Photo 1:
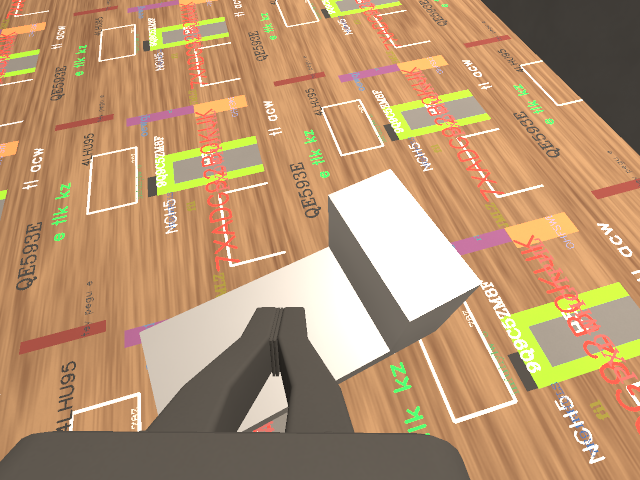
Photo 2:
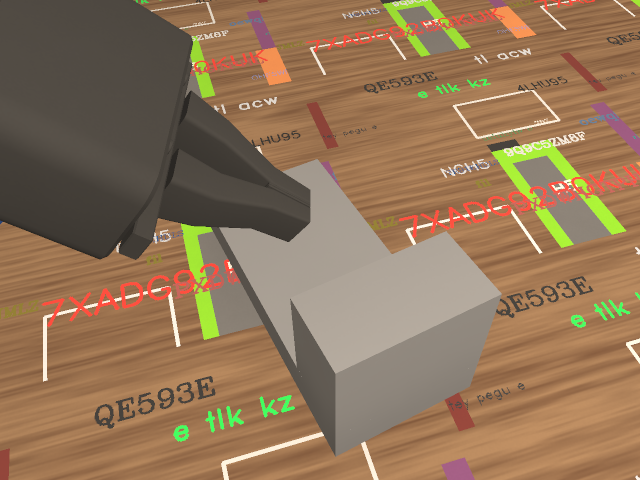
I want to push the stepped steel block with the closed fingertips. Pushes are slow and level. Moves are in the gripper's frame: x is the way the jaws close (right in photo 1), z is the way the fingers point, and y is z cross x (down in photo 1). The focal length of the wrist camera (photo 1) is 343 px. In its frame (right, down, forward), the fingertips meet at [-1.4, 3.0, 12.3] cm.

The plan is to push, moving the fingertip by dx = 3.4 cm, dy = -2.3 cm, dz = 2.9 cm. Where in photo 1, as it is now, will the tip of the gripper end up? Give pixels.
[370, 235]

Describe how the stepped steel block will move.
It slides along with almost no turn.
